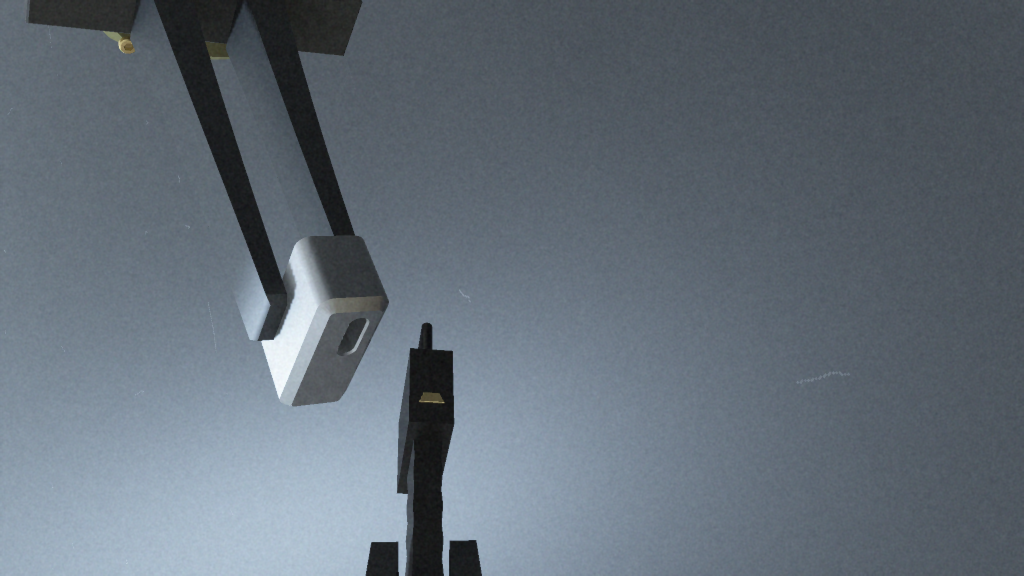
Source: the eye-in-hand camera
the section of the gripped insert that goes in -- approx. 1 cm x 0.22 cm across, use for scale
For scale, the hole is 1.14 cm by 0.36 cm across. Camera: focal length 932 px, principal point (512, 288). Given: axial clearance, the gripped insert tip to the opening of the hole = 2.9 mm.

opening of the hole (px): (352, 337)
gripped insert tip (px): (424, 337)
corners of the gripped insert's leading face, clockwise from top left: (422, 322), (432, 323), (427, 352), (417, 352)
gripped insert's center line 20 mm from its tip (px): (424, 418)
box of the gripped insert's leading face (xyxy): [417, 322, 432, 352]
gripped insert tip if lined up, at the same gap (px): (356, 348)
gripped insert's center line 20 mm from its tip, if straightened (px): (459, 419)
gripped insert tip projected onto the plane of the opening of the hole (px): (420, 326)

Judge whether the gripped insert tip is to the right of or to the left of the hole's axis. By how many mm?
13.3 mm right

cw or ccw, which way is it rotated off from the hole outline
ccw

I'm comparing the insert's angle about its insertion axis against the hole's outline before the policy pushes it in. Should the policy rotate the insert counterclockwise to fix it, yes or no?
No.

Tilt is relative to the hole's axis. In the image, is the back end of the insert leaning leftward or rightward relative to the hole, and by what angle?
Leftward, 18°

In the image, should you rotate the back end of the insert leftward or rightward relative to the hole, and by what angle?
Rightward, 18°

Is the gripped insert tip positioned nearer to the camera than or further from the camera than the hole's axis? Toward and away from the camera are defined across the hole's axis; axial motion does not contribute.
further

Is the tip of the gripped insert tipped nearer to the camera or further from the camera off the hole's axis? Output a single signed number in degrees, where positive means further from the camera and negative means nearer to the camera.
+11

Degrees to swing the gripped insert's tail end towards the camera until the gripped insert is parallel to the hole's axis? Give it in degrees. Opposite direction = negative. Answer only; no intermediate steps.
-11

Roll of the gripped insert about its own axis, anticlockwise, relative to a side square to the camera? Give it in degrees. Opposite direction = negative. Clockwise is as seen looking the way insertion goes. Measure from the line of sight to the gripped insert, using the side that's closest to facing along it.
-6
